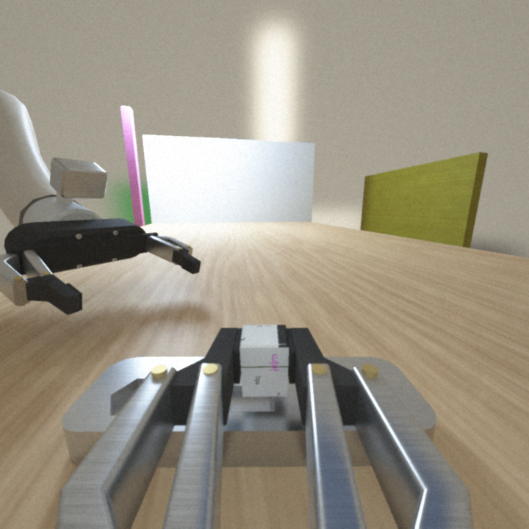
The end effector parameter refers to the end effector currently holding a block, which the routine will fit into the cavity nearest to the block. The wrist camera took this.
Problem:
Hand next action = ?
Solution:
Tilt the block's tail end 8 degrees away from the camera, pivoting on its lower end. Shift the block 7.6 mm left and 0.6 mm away from the camera. Then push it straight in.
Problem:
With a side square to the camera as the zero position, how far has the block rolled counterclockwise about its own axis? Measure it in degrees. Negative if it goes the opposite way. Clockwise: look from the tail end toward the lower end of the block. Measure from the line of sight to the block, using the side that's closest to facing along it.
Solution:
0
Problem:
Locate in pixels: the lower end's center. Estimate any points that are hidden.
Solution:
x=264, y=384
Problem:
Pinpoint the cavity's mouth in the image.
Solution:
x=247, y=394
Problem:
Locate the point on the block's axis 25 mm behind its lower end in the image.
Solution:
x=264, y=336
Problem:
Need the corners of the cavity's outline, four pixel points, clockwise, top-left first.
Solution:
x=227, y=382, x=269, y=382, x=270, y=408, x=222, y=408
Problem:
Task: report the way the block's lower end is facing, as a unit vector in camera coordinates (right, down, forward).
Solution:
[0.01, 0.93, 0.37]
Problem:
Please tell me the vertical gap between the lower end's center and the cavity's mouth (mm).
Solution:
5.5 mm
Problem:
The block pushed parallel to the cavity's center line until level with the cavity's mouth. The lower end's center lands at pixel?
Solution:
x=264, y=394
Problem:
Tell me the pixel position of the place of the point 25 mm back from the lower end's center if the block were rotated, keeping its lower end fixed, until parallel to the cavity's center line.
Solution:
x=264, y=331
